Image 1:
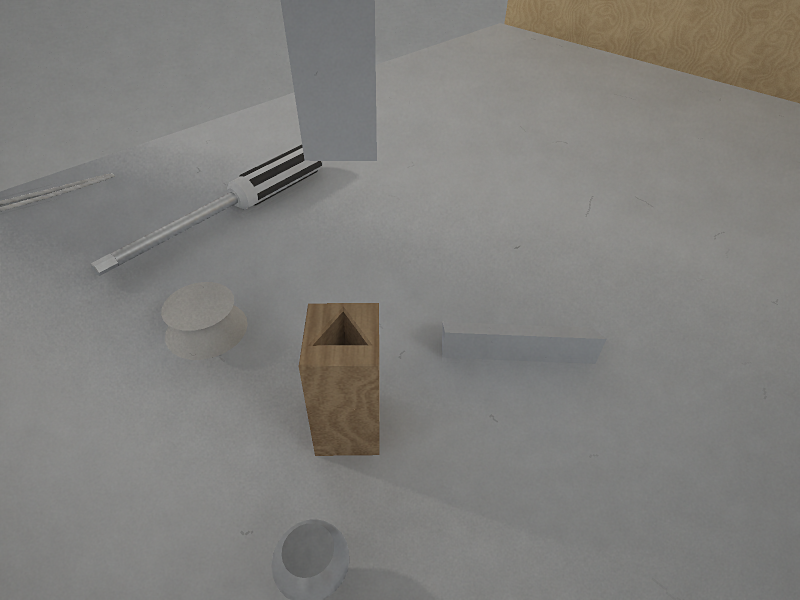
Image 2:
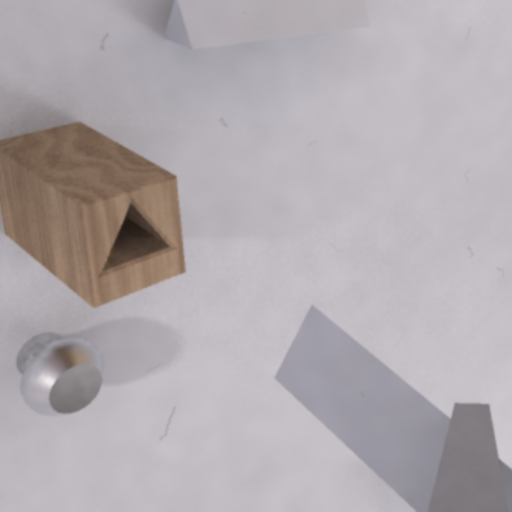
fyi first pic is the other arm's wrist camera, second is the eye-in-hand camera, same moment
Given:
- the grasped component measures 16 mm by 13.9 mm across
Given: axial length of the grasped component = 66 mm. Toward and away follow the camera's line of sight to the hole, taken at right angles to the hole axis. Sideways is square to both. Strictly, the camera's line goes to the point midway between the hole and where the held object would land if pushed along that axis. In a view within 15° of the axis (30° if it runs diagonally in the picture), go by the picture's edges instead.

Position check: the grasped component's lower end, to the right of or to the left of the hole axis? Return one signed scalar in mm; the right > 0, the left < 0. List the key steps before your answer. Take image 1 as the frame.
Tip at (341, 148), hole at (341, 331)
Gap along the axis ≈ 61.5 mm
Pushed straight in, it lands at (353, 331)
Its miss has a component of 11.8 px to the right
Scale that way ≈ 3.22 px/mm
Offset = 11.8 / 3.22 = 3.7 mm
=> 3.7

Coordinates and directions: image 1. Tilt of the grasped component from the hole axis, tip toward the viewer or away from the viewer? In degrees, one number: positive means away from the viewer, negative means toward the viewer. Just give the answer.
8

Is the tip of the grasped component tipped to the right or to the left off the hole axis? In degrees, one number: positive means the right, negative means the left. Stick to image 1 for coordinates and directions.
1
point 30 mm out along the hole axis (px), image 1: (334, 256)
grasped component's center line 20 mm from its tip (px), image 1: (335, 61)
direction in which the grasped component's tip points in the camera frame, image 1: [-0.02, 0.61, 0.79]
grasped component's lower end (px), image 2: (309, 341)
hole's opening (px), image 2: (136, 241)
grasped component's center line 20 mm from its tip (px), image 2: (376, 399)
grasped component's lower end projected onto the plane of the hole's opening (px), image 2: (151, 236)
